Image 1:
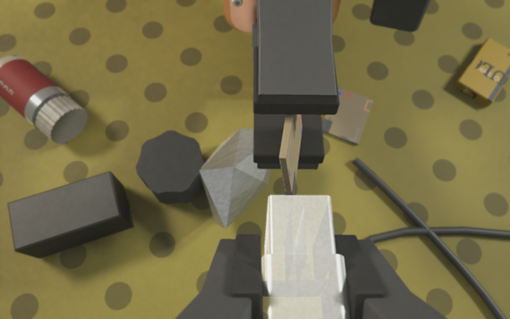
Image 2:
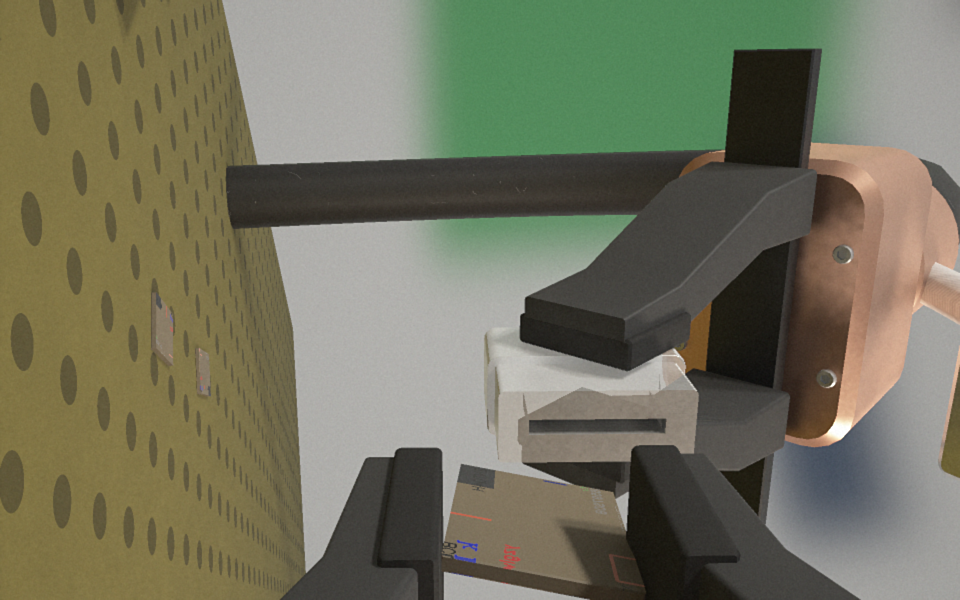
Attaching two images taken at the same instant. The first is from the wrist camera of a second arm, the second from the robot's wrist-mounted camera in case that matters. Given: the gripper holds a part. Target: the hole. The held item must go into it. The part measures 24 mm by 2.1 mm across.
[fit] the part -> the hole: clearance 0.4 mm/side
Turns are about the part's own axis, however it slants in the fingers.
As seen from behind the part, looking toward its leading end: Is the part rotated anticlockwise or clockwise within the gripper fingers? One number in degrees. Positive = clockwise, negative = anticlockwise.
10.2
